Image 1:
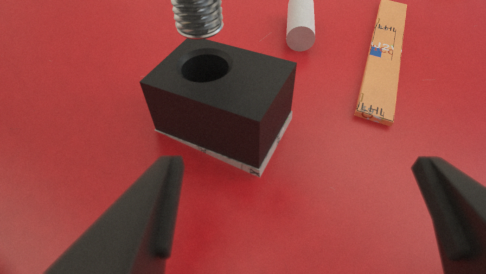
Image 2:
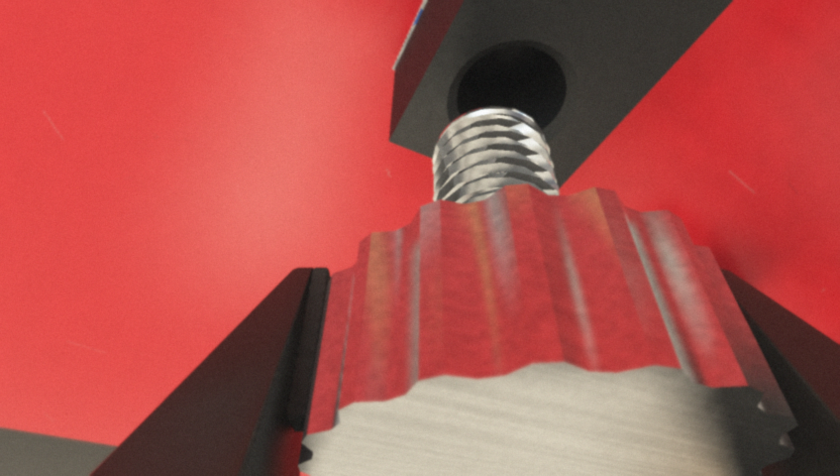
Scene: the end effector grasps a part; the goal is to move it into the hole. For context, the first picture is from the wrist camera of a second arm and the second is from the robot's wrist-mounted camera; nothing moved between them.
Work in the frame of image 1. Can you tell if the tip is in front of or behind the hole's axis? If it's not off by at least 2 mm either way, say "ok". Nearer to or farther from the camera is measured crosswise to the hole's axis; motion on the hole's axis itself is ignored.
Behind
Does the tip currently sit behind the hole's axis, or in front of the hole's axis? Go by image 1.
Behind
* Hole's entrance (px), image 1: (204, 64)
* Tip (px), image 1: (200, 27)
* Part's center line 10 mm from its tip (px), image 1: (196, 4)
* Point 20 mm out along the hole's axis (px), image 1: (198, 22)
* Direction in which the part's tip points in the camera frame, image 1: [0.03, 0.66, 0.75]
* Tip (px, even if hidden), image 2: (489, 152)
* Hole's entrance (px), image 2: (512, 103)
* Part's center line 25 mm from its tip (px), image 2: (504, 263)
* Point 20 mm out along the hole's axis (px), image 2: (525, 170)
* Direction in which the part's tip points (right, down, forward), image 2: [0.01, -0.74, 0.67]
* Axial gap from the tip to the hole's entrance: 1.44 cm
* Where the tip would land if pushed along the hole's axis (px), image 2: (483, 106)
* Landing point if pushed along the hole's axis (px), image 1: (204, 57)
